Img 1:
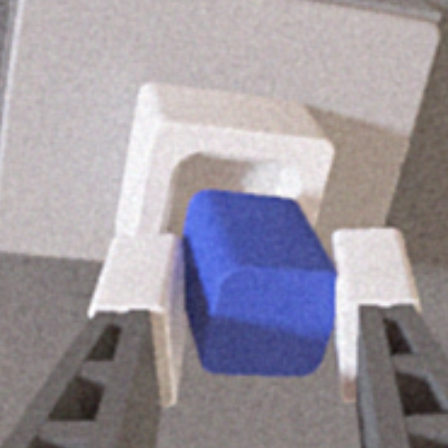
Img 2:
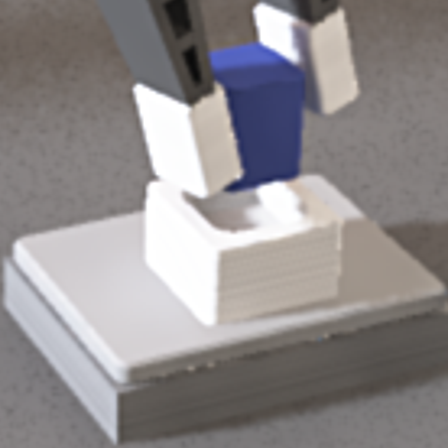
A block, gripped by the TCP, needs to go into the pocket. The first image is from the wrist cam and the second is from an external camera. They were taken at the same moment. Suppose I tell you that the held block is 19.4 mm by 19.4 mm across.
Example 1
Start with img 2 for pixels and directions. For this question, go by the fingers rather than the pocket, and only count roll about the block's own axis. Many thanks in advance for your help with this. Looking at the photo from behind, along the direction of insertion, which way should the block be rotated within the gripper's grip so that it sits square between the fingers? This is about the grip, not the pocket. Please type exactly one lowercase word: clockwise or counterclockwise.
counterclockwise
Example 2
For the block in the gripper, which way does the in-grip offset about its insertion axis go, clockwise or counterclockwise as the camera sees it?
clockwise
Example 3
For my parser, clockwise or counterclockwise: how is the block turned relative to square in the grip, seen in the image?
clockwise
